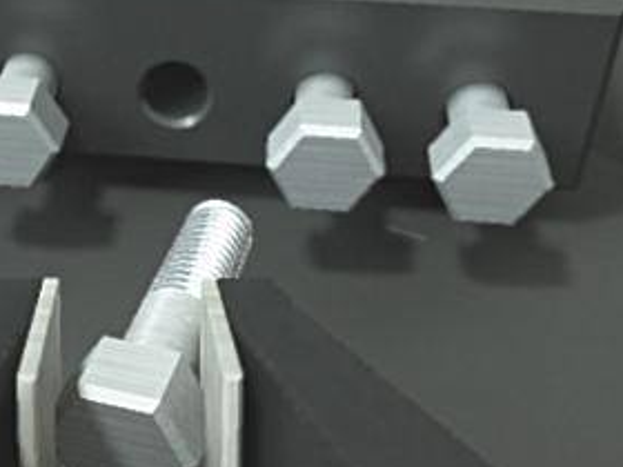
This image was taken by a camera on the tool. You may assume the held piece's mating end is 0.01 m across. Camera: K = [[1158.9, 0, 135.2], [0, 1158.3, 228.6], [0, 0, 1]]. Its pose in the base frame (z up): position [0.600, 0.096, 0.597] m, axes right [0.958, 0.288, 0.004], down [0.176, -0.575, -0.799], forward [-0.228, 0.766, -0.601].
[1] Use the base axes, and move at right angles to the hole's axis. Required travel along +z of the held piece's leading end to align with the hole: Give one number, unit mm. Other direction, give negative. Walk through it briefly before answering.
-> Move right ≈ -10.1 mm, along [0.98, 0.16, -0.09]
Move farther from the camera ≈ 3.6 mm, along [-0.09, -0.02, -1.00]
z: -10.1 × -0.09 + 3.6 × -1.0 = -2.7 mm
Answer: -2.7
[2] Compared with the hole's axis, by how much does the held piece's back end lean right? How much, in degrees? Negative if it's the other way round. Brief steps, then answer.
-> Tip at [220, 230]
30 mm back along its center line: [159, 358]
If it were straight, that would be at [202, 379]
The difference has a component of 46.2 px left
At about 8.38 px/mm, that's 46.2 / 8.38 = 5.5 mm
Its back end leans asin(5.5 / 30) = 11° that way, so its tip points right
Answer: -11
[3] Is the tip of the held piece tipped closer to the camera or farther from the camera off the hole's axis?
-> Farther
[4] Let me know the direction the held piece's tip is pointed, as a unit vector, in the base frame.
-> [0.01, 1.00, -0.08]
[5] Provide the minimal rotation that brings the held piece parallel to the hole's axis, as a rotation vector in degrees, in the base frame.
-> [4, 1, 10]
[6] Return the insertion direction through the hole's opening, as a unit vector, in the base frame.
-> [-0.16, 0.99, 0.00]
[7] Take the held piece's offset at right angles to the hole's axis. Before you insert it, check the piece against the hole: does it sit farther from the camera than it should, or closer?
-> Closer
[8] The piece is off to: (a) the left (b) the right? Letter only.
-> b
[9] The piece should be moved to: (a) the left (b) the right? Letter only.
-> a
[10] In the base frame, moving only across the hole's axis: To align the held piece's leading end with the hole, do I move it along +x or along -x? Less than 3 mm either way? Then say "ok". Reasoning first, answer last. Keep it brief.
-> Move right ≈ -10.1 mm, along [0.98, 0.16, -0.09]
Move farther from the camera ≈ 3.6 mm, along [-0.09, -0.02, -1.00]
x: -10.1 × 0.98 + 3.6 × -0.09 = -10.2 mm
Answer: -x
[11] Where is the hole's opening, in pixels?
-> [174, 94]
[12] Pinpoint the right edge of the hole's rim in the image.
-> [207, 99]
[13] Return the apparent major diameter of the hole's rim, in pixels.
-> 66 px
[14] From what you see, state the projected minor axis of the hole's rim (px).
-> 57 px
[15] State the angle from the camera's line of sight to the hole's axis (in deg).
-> 31 degrees
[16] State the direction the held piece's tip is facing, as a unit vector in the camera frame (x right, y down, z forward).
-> [0.30, -0.51, 0.81]
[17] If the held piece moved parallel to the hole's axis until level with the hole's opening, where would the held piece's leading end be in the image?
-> [236, 85]
